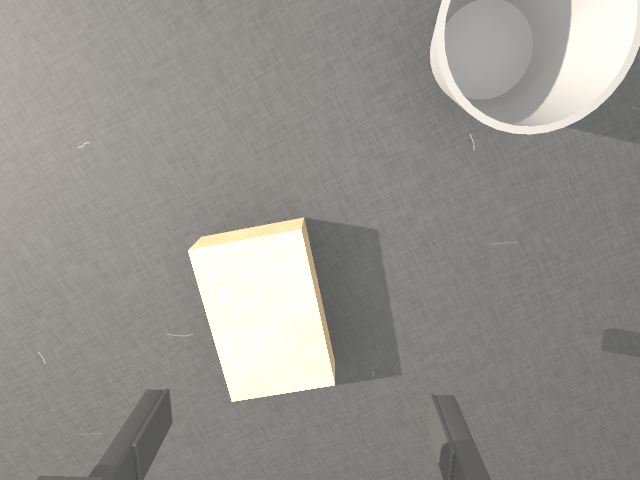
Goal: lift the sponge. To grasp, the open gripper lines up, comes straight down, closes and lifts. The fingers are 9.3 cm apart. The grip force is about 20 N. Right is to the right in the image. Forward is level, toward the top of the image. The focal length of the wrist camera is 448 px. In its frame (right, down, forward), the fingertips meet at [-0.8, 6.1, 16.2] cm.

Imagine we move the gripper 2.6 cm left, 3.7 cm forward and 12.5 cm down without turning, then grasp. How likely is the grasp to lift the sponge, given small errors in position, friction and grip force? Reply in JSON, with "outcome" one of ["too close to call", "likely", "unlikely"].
{"outcome": "unlikely"}
